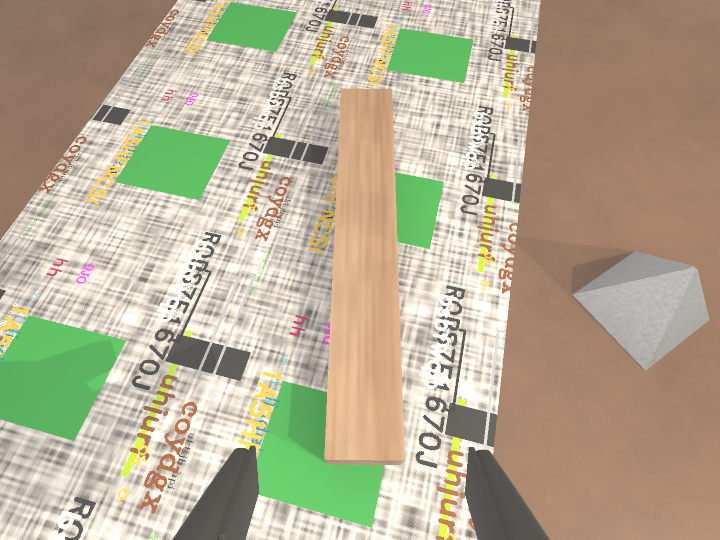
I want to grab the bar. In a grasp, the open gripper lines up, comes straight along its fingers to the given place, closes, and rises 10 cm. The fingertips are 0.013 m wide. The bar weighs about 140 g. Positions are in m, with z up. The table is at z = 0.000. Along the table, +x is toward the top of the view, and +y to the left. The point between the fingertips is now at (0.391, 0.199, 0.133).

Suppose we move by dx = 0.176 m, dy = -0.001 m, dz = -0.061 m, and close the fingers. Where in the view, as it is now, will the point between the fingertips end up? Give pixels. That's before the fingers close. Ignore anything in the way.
(363, 111)

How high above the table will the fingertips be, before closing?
0.072 m

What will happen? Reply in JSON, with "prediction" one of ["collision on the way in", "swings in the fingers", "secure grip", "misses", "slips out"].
{"prediction": "misses"}
